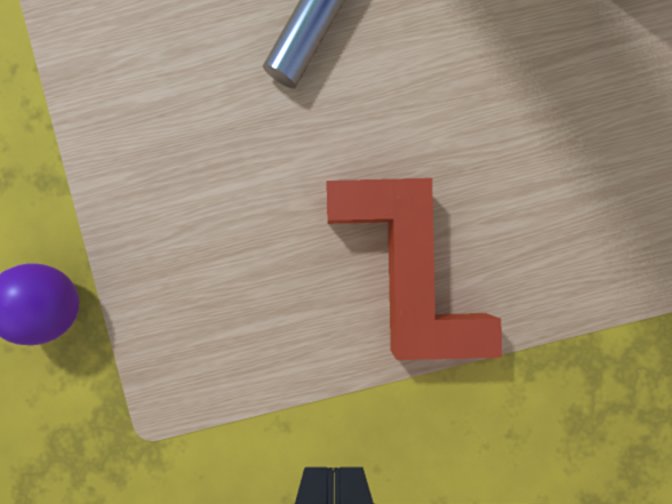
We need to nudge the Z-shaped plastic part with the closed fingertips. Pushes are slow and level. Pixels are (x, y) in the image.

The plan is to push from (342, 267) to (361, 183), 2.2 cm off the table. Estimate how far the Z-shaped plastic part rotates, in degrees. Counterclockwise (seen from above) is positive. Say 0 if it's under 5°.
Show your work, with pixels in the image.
In the image, it goes mostly up.
The center of mass is at (410, 268).
The push's line passes left of the center of mass.
Pushing up, left of the center of mass, turns it clockwise.
Answer: -17
